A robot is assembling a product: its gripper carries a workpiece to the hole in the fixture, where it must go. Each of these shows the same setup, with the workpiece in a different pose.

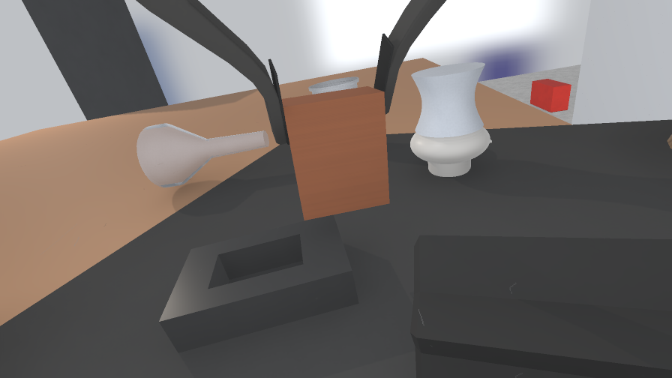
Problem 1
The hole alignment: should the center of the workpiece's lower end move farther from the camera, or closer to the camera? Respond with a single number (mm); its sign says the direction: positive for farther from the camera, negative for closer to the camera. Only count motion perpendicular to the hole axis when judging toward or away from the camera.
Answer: -5.2
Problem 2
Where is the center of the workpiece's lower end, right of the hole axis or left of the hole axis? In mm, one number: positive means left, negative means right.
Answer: -31.6
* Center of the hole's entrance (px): (257, 259)
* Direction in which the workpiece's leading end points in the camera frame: [0.12, 0.90, 0.42]
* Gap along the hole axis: 9.1 mm

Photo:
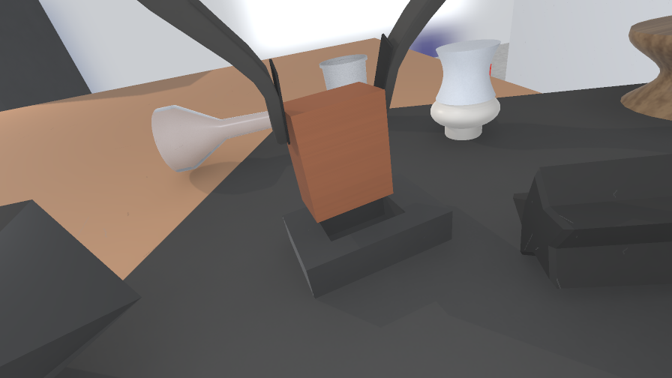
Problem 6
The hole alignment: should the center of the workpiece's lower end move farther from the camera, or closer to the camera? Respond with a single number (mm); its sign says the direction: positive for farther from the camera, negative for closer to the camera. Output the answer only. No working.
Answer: 1.4
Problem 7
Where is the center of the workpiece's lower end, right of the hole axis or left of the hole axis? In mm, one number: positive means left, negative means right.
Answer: 3.4
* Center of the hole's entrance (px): (359, 214)
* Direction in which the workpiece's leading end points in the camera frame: [0.17, 0.84, 0.51]
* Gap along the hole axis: 9.2 mm

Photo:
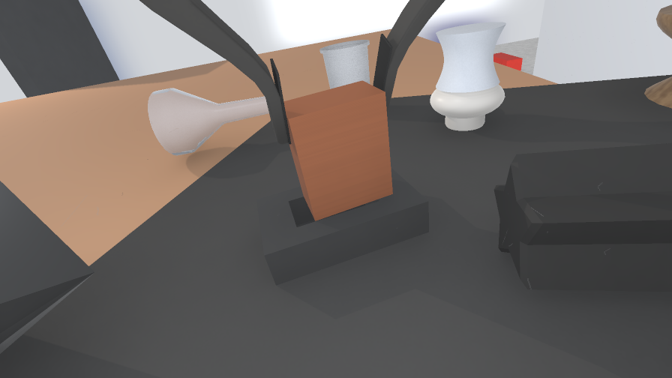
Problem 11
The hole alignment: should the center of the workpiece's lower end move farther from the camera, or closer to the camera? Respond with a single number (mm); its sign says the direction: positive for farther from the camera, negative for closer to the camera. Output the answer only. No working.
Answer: -1.0
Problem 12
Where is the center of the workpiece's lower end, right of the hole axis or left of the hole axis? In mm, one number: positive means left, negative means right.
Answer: -5.4
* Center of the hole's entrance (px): (331, 201)
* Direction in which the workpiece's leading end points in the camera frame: [0.16, 0.82, 0.55]
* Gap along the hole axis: 0.7 mm

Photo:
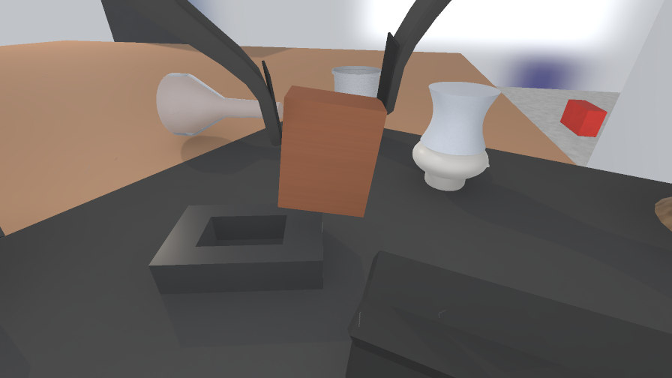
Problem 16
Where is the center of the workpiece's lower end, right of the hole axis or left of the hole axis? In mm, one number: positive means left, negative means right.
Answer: -27.5
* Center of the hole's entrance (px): (244, 229)
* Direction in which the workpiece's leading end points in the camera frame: [-0.14, 0.86, 0.49]
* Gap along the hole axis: 11.5 mm

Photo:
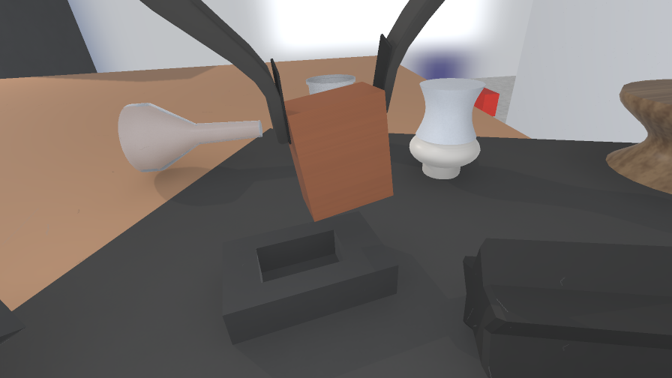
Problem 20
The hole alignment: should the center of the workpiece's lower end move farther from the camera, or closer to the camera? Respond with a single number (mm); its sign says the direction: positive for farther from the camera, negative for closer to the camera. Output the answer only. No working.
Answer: -10.4
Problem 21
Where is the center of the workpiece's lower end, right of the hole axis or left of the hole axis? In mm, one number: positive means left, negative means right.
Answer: -17.1
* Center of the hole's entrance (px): (301, 253)
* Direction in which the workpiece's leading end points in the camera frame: [0.17, 0.84, 0.51]
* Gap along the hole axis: 14.5 mm

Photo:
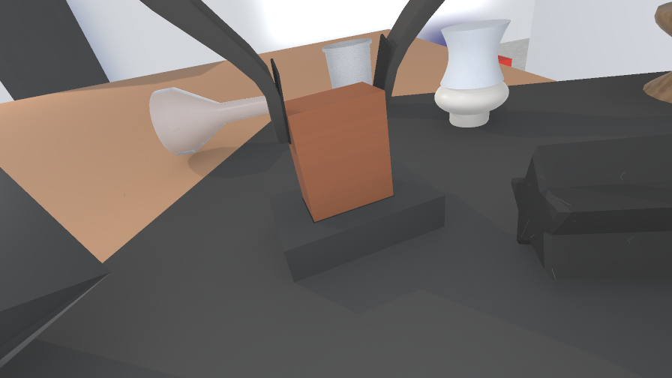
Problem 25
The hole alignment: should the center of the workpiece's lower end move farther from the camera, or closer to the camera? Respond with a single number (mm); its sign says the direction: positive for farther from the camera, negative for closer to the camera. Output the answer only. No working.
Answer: 0.0
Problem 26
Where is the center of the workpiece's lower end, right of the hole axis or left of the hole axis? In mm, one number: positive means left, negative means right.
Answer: 0.0
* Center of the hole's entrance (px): (346, 197)
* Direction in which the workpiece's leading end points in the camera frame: [0.17, 0.84, 0.51]
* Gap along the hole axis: 0.1 mm
